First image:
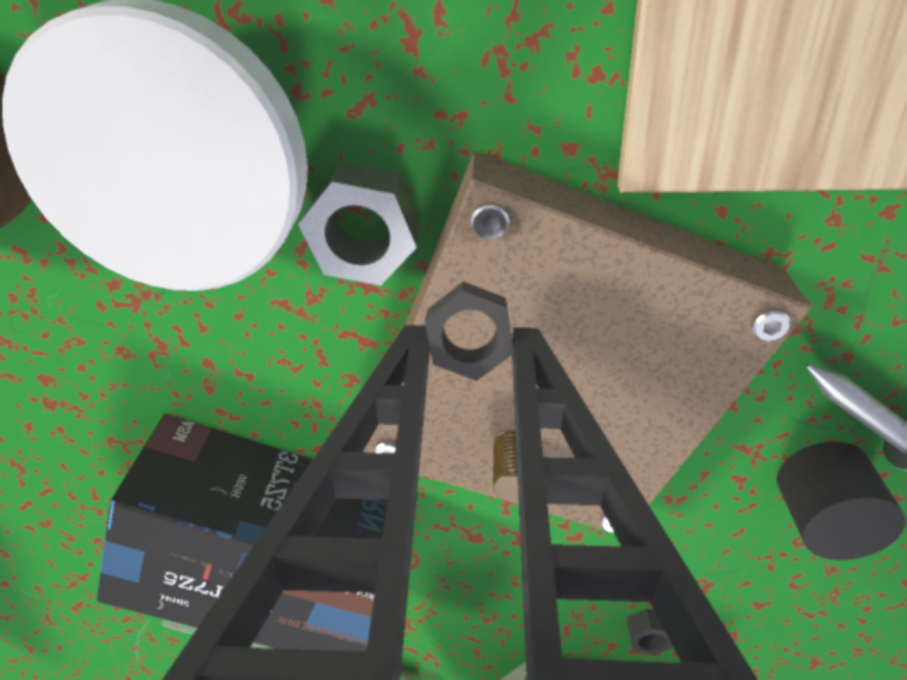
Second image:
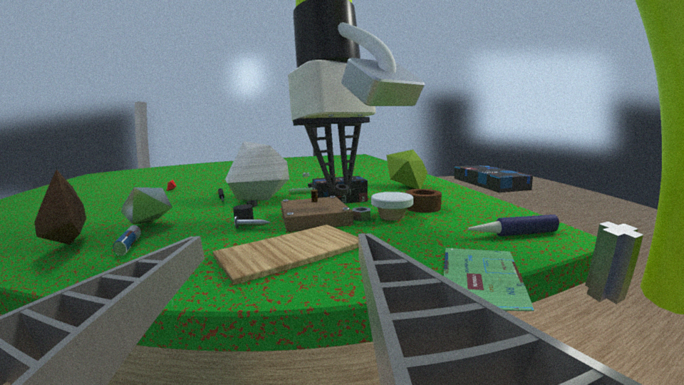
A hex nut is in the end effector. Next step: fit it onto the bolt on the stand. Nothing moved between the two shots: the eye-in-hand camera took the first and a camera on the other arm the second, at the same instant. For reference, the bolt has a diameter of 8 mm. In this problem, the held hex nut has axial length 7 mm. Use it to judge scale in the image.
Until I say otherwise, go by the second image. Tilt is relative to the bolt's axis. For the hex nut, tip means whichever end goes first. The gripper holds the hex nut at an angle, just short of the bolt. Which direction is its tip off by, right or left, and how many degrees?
Left, 8 degrees

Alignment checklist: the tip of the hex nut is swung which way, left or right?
left

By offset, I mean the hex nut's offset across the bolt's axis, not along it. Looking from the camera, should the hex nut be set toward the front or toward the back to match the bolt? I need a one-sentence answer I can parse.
It should be set toward the back.

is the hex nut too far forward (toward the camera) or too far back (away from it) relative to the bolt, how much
too far forward, 30.0 mm

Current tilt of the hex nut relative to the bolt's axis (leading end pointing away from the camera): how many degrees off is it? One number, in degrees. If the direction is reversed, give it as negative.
15

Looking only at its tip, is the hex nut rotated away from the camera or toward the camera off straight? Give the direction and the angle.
Away from the camera, 15°

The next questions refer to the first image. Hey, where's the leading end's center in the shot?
(470, 324)

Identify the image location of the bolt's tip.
(512, 489)

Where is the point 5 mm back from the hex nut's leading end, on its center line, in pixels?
(469, 333)

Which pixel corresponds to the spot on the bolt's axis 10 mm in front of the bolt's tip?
(513, 529)

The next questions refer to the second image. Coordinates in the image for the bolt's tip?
(314, 190)

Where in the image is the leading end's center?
(341, 192)

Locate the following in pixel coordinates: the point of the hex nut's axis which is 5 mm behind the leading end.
(342, 188)

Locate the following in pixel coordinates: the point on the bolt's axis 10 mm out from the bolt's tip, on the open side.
(313, 181)

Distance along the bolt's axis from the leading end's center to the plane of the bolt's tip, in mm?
2.2 mm

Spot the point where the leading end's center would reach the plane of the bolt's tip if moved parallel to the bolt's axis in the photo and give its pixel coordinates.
(341, 194)

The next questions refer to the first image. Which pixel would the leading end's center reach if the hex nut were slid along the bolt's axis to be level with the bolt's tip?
(470, 317)
